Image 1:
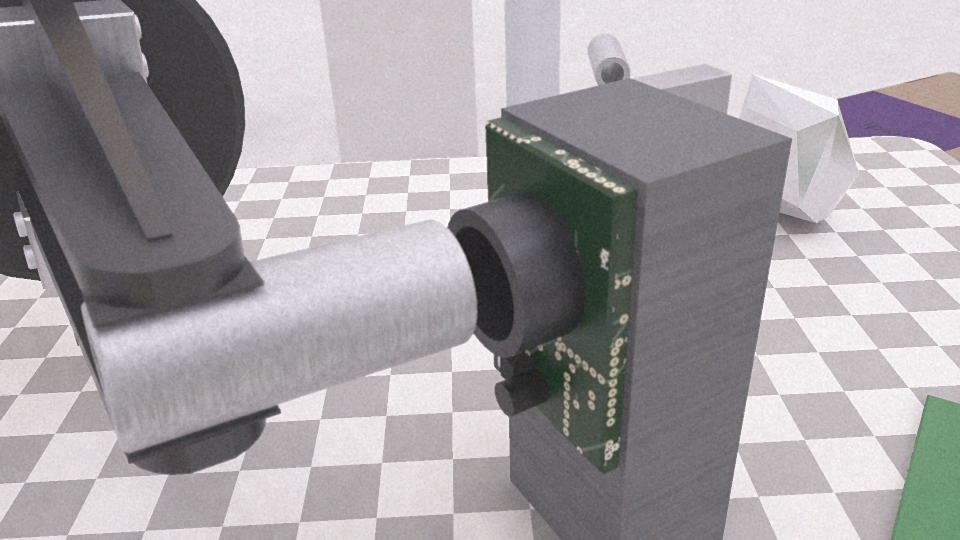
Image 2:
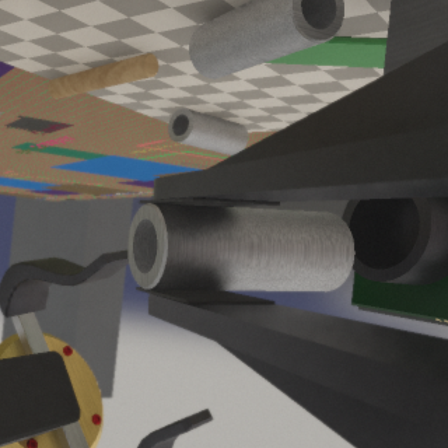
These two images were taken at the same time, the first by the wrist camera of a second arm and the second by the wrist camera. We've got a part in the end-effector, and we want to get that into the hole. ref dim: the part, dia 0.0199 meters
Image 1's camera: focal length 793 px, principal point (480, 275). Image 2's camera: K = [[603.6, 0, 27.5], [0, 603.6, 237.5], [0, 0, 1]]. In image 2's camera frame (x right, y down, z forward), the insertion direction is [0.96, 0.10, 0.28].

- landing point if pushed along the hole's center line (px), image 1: (501, 263)
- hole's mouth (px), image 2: (381, 227)
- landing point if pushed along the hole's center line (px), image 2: (357, 255)
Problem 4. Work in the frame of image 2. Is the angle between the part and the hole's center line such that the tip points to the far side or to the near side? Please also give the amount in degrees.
1° to the near side
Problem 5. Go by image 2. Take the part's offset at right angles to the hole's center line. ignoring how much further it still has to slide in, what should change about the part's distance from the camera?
make it closer
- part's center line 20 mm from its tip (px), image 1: (320, 317)
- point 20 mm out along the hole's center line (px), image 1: (373, 320)
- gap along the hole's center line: 10.5 mm
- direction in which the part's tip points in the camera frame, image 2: [0.97, 0.03, 0.26]
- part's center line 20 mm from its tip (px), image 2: (254, 249)
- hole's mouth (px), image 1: (481, 284)
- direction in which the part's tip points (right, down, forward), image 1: [0.85, -0.24, 0.47]
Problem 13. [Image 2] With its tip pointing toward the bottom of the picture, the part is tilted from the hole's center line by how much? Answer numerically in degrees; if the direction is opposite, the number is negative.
-4
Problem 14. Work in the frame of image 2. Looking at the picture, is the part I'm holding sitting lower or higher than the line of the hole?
lower
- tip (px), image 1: (443, 282)
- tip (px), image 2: (323, 251)
